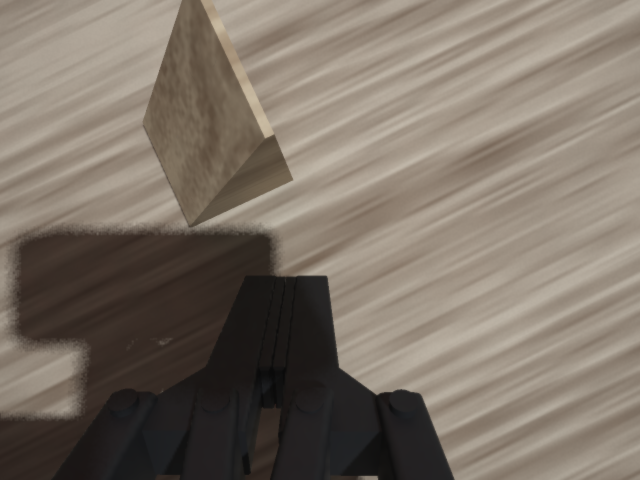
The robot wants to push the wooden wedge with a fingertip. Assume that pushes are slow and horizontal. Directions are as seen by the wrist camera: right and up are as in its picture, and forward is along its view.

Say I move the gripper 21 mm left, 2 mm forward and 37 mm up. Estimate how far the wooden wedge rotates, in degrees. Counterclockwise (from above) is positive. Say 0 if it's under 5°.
-25

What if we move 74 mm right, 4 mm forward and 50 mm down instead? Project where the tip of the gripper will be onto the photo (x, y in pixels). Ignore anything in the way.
[558, 474]

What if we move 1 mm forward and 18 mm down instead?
[287, 361]

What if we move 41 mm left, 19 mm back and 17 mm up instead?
[90, 229]

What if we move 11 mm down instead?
[287, 334]

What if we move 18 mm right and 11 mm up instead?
[355, 253]
